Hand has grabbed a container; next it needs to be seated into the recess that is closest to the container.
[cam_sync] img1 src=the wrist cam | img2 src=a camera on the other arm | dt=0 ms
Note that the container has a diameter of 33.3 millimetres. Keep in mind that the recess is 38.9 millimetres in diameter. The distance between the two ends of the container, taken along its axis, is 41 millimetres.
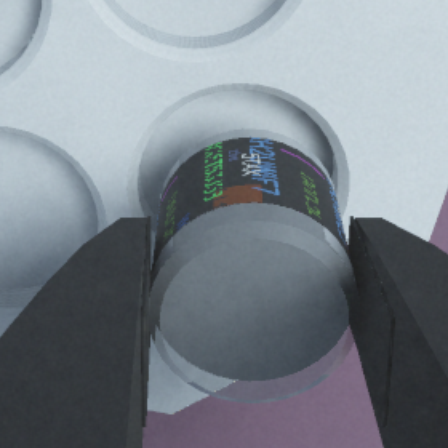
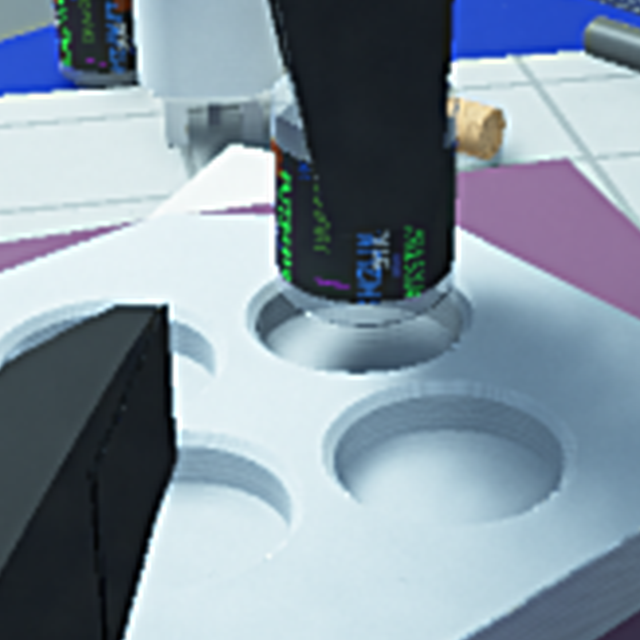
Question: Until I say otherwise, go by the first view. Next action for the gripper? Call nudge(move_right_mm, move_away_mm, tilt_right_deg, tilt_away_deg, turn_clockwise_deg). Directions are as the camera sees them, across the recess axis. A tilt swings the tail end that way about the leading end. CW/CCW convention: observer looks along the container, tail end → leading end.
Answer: nudge(-1.4, -1.6, 1, 0, 0)
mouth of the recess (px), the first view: (238, 188)
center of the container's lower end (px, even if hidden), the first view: (247, 206)
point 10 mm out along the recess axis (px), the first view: (240, 211)
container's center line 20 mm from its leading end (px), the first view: (250, 257)
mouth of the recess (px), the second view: (359, 313)
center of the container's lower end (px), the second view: (365, 285)
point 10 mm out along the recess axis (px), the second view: (358, 267)
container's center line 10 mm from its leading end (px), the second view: (365, 239)
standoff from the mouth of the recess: 5.0 mm
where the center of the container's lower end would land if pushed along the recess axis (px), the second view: (365, 308)
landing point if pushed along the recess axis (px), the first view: (246, 195)

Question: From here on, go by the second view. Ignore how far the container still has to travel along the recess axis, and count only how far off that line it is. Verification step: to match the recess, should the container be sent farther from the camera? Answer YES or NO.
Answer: NO

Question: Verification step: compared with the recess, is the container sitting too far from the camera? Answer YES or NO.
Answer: YES
